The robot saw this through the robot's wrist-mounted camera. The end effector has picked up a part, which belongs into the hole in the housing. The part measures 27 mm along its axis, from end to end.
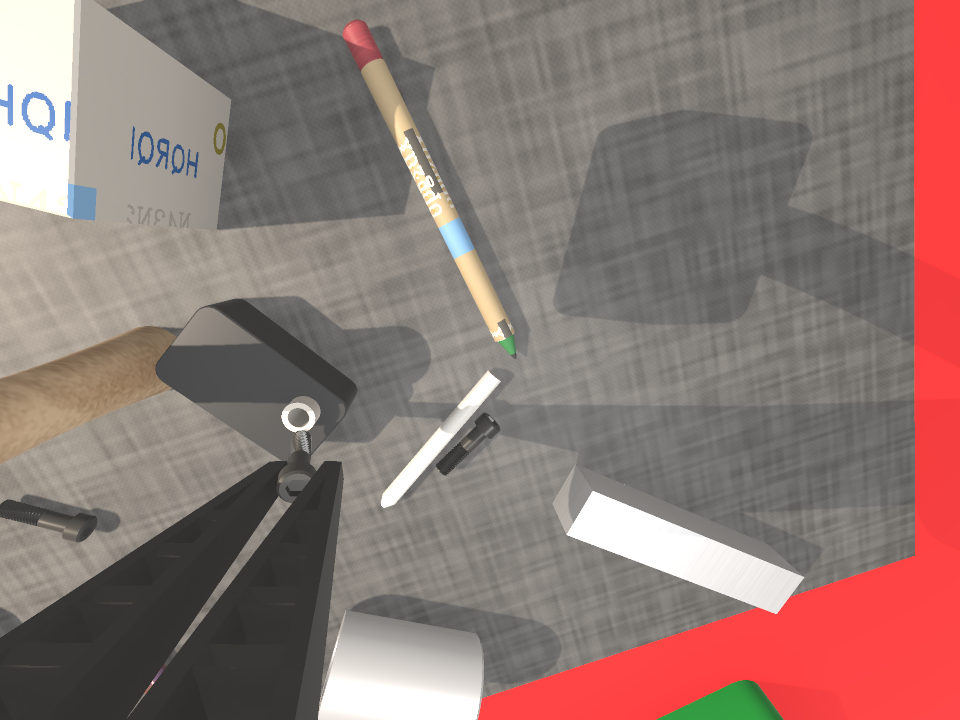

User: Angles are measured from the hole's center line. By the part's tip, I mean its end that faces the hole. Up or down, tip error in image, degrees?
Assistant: Up 2°

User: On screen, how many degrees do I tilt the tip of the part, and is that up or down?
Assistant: 2°, down

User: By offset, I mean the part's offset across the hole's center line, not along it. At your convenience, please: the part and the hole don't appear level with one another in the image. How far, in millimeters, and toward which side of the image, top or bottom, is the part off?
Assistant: Toward the bottom, 6.5 mm

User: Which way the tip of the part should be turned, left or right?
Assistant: It should be turned to the right.
